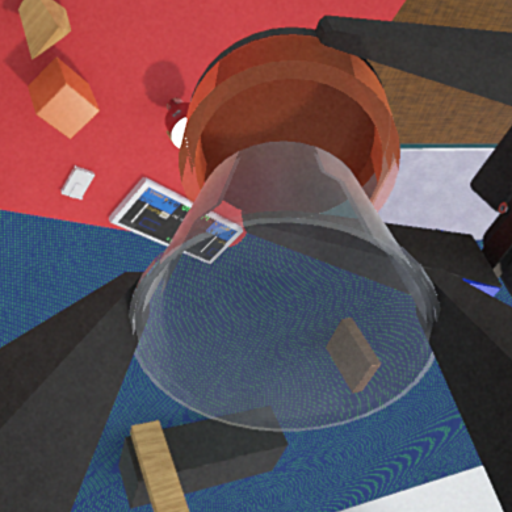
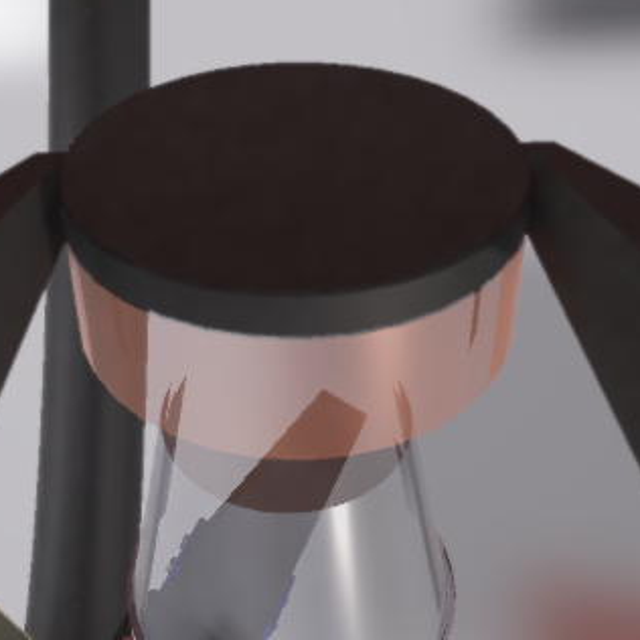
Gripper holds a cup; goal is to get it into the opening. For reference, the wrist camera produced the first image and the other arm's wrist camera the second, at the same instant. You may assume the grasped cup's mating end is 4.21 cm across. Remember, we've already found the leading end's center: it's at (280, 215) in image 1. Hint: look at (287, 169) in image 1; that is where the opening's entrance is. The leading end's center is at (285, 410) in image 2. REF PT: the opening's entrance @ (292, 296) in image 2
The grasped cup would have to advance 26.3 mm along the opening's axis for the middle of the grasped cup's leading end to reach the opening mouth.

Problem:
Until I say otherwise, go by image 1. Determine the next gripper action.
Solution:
It's lined up and straight, so push it straight in.

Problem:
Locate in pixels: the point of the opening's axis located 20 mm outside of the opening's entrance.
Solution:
(288, 208)

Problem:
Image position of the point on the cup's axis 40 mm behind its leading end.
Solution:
(281, 329)

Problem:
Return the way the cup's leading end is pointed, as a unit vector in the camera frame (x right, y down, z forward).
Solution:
[0.07, -0.67, 0.74]

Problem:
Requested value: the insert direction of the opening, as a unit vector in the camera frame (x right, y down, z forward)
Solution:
[0.06, -0.67, 0.74]

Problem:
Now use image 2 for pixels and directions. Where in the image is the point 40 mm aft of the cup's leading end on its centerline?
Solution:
(288, 565)

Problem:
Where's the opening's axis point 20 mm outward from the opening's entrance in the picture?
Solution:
(294, 394)

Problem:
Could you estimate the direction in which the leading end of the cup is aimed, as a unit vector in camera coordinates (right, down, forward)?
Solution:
[-0.04, -0.87, -0.49]

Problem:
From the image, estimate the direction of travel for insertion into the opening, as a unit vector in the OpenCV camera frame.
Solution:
[-0.04, -0.87, -0.48]

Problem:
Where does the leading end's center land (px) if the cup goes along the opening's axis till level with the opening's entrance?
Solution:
(282, 283)

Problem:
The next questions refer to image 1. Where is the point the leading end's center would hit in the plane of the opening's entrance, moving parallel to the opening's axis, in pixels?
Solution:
(279, 161)

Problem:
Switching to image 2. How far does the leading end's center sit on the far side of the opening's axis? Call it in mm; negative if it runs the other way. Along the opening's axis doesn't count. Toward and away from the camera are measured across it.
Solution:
3.0

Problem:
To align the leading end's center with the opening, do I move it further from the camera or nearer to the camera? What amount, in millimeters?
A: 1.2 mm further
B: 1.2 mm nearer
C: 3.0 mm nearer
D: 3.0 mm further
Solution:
C
